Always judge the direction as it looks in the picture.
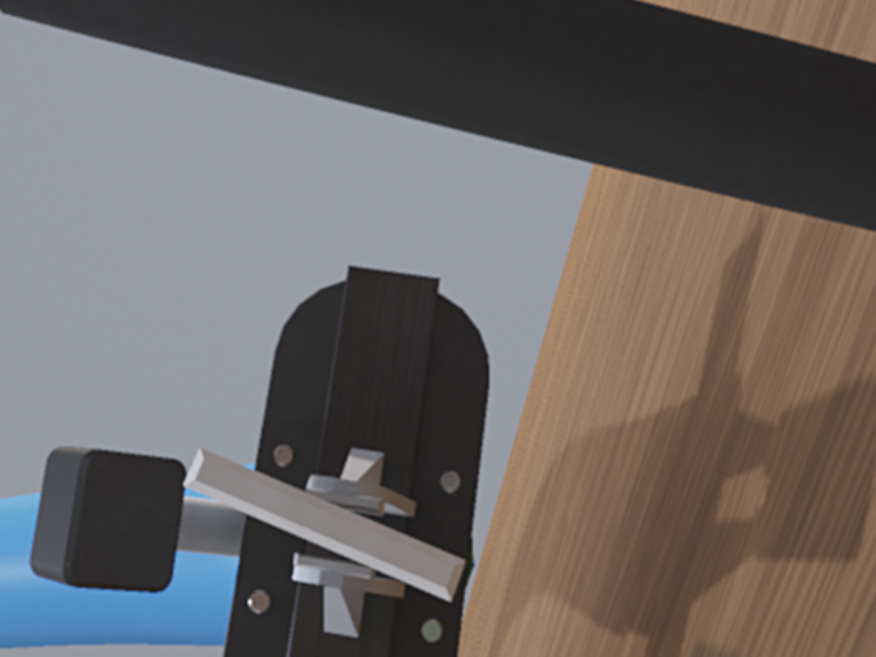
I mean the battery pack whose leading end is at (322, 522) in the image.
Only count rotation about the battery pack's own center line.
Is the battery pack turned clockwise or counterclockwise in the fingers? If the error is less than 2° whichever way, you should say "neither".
Clockwise
